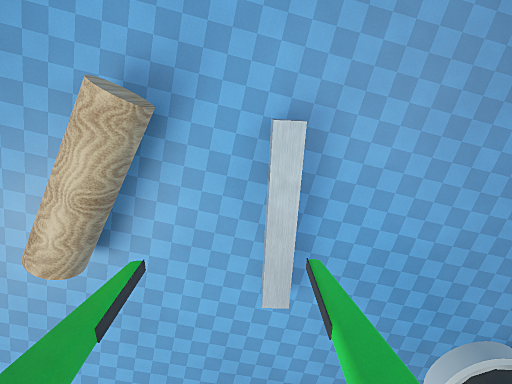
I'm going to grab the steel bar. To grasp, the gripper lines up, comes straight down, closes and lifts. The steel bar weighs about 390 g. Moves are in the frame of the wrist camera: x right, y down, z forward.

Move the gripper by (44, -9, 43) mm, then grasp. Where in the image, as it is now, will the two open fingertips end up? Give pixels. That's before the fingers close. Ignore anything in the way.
(240, 233) and (361, 232)

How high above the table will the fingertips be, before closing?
23 mm

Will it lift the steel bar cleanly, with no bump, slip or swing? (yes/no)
no

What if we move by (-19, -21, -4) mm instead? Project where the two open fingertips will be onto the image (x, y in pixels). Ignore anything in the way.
(100, 222) and (267, 221)

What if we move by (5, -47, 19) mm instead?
(167, 171) and (308, 171)

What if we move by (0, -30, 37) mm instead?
(169, 201) and (295, 200)

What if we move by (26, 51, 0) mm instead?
(198, 369) and (359, 366)

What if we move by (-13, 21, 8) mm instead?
(127, 300) and (279, 298)

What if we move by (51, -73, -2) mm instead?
(249, 114) and (412, 114)

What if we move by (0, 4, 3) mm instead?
(147, 271) and (305, 270)

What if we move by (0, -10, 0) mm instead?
(145, 243) and (306, 242)
